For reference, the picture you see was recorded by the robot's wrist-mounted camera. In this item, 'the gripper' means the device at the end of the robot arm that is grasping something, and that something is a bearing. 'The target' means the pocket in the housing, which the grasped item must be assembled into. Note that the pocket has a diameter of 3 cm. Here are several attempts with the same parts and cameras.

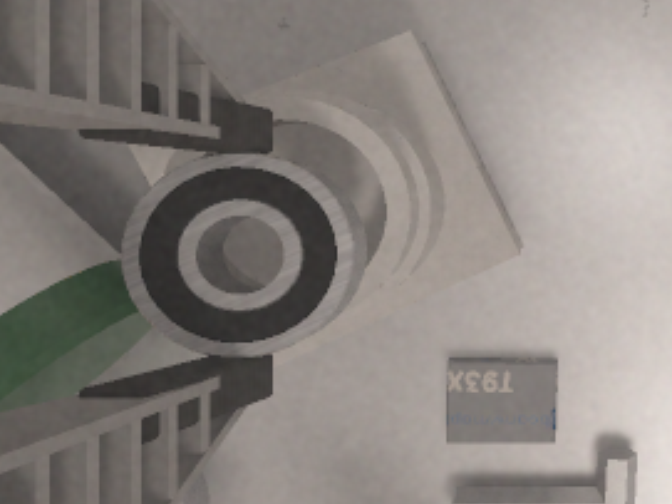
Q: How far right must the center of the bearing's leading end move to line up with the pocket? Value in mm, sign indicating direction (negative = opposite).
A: 1.6
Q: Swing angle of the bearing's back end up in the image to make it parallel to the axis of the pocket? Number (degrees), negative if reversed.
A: -3
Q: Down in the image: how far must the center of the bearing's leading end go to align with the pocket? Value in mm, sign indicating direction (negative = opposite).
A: -5.8
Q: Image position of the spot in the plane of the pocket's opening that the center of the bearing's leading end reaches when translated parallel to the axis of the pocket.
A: [278, 247]

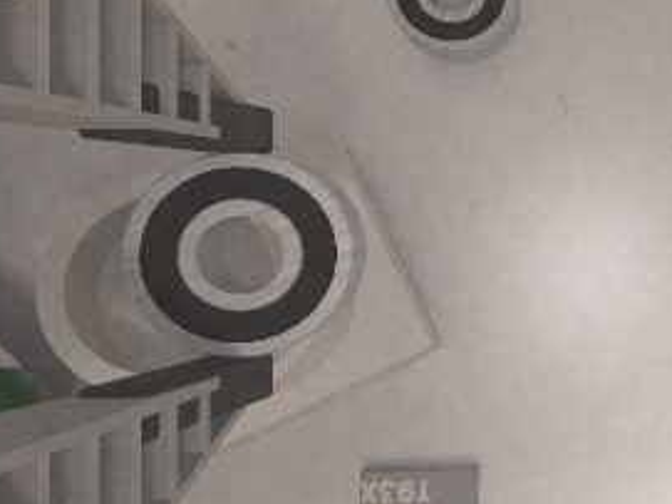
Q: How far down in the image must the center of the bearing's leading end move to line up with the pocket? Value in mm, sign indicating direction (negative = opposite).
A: 8.4
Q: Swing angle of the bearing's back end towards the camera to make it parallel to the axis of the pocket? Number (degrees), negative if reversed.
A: -3
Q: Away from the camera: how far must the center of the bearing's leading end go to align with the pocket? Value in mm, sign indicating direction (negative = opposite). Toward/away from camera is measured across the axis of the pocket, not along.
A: 14.4
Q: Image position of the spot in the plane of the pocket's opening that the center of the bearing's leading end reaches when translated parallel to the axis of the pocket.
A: [284, 259]

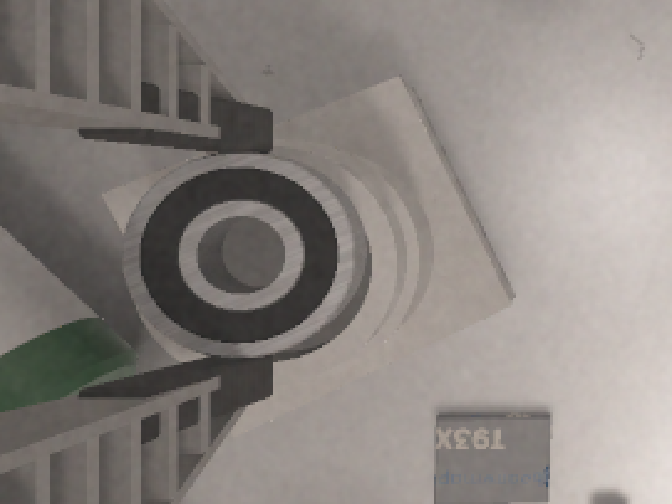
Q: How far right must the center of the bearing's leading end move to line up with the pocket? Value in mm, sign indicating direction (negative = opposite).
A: 0.5
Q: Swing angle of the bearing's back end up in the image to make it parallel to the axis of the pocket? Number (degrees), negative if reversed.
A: 1
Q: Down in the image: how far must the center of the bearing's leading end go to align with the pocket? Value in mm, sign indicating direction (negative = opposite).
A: 2.4
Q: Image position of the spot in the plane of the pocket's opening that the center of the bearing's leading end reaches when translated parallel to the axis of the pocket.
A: [264, 250]

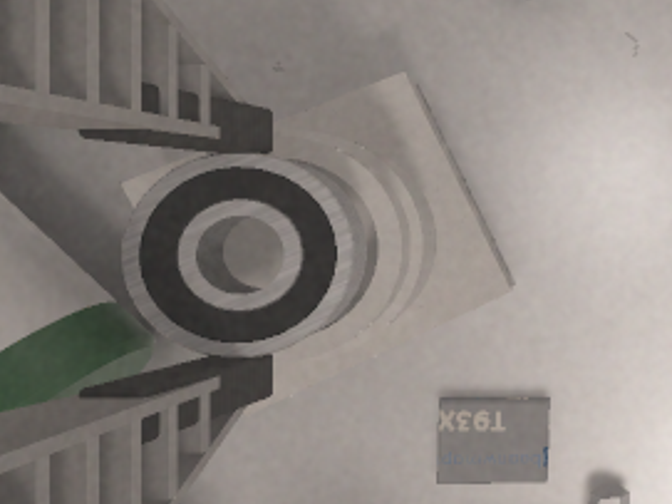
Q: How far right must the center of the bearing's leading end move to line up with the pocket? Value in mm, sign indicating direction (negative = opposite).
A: 0.0
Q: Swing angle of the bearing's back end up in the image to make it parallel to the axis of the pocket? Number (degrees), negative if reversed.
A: 0
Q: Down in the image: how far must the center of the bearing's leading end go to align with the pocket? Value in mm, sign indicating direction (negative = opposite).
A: 0.0
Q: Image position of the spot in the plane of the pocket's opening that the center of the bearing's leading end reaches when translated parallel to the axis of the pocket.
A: [280, 249]

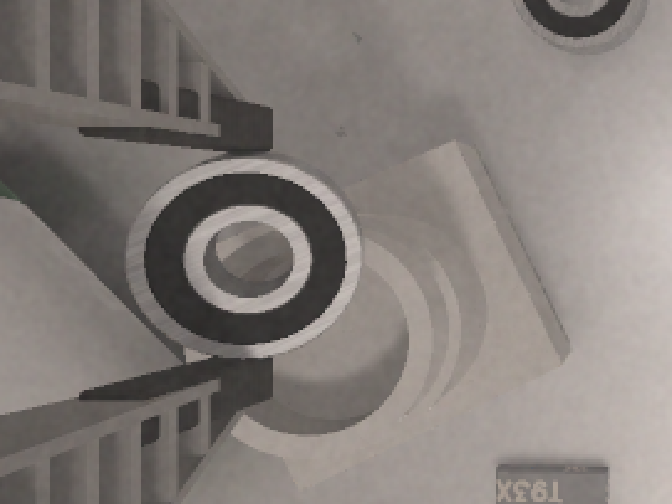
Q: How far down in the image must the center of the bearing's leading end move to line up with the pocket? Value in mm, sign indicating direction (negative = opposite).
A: 16.6
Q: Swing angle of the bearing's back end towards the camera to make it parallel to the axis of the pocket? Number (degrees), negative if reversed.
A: -14
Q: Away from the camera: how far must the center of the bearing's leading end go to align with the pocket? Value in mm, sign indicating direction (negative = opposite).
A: -2.5
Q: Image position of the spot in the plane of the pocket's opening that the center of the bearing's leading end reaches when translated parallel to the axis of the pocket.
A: [271, 245]
